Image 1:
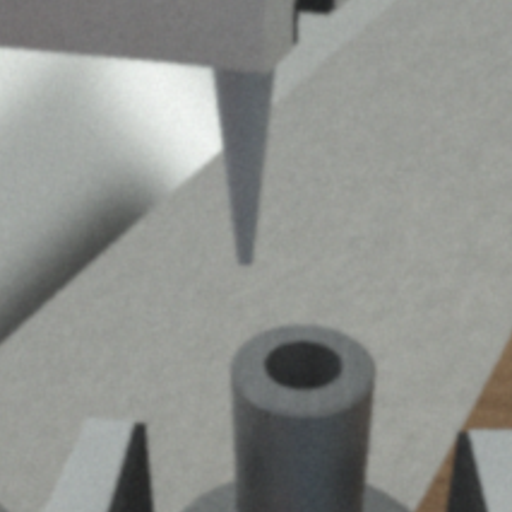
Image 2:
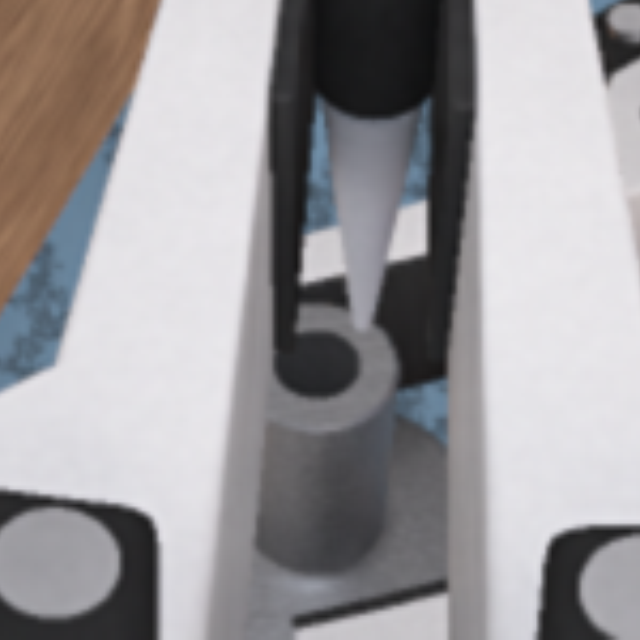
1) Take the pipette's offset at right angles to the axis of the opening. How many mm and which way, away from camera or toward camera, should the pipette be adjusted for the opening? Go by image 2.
4.2 mm away from the camera.
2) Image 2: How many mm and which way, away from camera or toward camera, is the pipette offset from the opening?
4.2 mm toward the camera.
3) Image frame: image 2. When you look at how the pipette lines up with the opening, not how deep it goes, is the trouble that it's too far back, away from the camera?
No
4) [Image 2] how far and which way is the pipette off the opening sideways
3.3 mm right
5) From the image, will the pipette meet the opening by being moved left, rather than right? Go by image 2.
Yes
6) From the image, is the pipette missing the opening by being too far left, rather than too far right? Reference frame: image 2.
No
